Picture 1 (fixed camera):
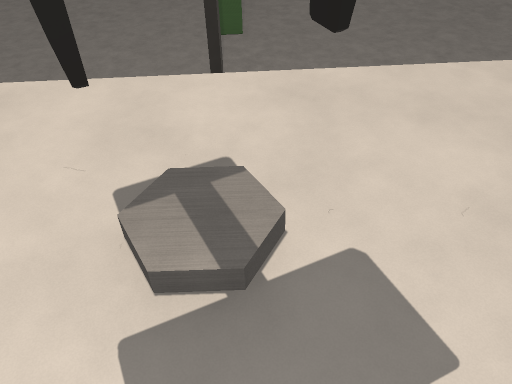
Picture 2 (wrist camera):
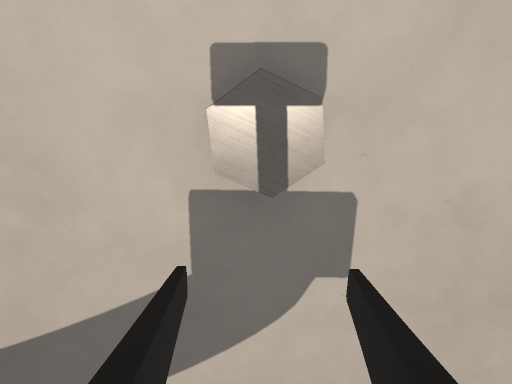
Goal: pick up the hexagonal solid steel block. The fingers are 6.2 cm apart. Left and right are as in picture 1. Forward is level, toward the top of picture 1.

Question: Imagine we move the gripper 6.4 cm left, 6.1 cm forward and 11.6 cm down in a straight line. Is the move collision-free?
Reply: No.
